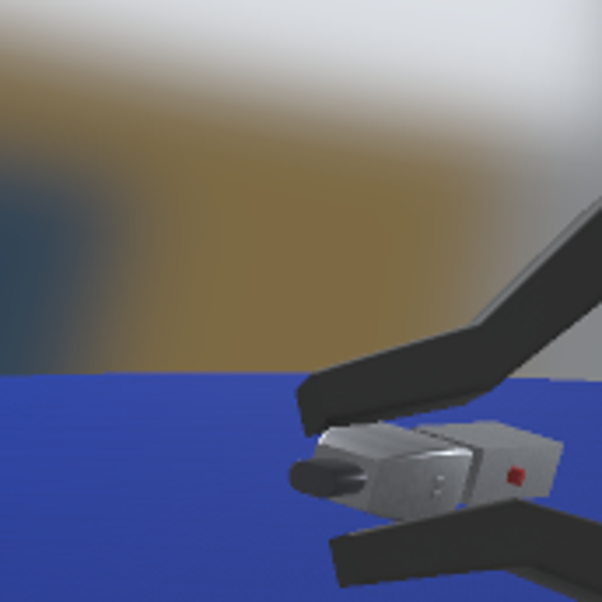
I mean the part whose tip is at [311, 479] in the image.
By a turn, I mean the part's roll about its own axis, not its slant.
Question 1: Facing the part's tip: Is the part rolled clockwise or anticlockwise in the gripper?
clockwise
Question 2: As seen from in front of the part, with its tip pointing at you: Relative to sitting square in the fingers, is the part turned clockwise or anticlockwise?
clockwise
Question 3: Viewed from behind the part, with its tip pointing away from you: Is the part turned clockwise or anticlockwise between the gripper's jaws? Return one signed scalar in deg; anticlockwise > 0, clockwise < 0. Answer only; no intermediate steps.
30
